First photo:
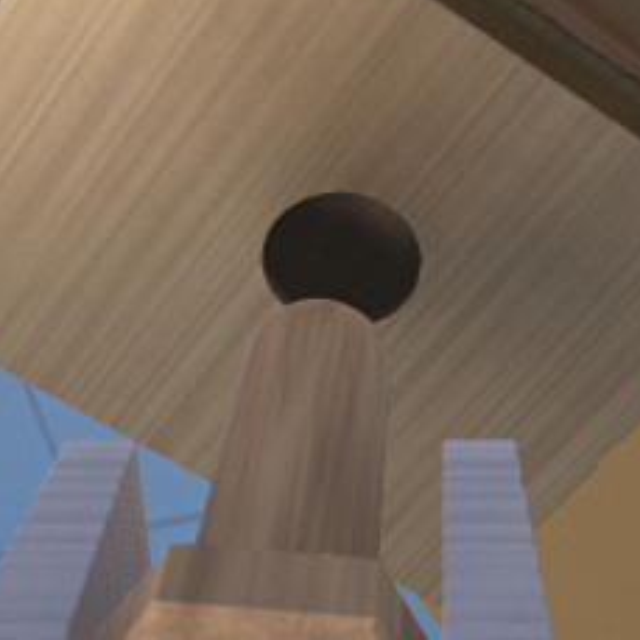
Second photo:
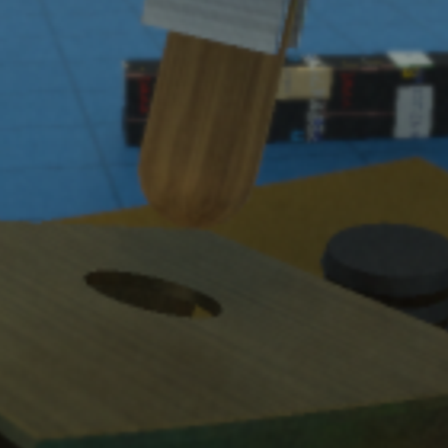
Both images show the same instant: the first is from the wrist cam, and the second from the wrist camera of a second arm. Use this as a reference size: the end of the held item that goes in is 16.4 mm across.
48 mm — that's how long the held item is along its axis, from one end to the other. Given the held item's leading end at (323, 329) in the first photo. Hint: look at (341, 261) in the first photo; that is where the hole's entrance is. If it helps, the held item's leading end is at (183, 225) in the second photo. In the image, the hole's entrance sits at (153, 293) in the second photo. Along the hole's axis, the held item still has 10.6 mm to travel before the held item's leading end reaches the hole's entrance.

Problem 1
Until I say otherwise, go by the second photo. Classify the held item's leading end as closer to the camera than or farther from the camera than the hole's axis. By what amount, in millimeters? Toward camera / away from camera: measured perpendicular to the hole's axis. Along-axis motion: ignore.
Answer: 1.5 mm closer

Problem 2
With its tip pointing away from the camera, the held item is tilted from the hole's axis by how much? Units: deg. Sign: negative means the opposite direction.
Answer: 0.0
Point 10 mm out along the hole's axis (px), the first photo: (334, 312)
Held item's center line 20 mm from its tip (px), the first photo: (302, 461)
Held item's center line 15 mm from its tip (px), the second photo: (209, 118)
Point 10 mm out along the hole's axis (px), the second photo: (171, 224)
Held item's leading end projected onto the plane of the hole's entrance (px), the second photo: (164, 298)
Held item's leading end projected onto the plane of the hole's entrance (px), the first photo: (332, 274)

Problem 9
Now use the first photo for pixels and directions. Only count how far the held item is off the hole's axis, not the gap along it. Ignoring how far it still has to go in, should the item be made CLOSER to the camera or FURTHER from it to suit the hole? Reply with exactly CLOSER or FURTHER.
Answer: CLOSER

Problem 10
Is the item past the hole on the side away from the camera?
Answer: Yes
